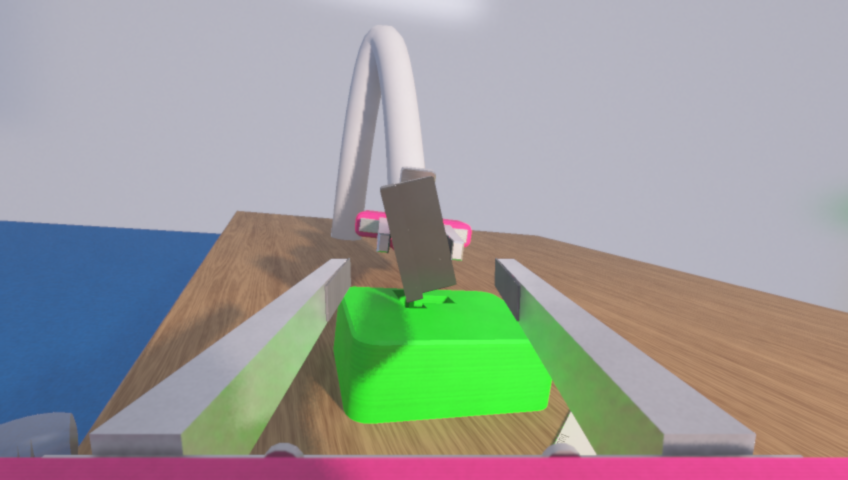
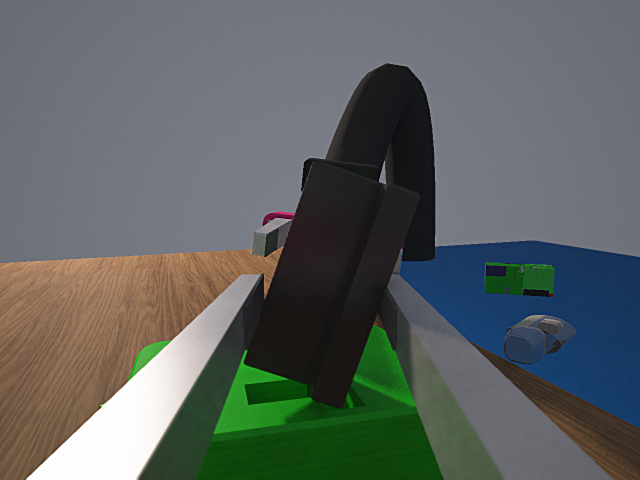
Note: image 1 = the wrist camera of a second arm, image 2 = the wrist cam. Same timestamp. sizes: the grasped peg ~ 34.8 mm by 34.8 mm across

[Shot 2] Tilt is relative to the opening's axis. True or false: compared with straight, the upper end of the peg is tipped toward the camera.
False
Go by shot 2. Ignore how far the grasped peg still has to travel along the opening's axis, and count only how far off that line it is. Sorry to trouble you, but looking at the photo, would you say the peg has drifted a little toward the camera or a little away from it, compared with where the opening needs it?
toward
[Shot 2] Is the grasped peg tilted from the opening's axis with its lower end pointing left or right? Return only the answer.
Left
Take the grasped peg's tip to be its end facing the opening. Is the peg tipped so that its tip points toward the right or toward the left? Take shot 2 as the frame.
Its tip points toward the left.
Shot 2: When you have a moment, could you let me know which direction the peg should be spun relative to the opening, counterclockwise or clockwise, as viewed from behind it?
Counterclockwise
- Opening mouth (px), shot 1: [425, 299]
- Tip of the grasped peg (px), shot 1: [430, 288]
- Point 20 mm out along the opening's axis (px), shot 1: [429, 270]
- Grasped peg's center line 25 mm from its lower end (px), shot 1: [422, 253]
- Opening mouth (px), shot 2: [298, 388]
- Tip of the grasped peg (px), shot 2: [291, 373]
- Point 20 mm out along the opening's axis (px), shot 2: [298, 335]
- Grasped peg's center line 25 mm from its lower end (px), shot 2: [314, 308]
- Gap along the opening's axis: 6.8 mm
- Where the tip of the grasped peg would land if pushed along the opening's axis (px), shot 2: [291, 391]
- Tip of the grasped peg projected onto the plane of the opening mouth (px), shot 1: [429, 298]
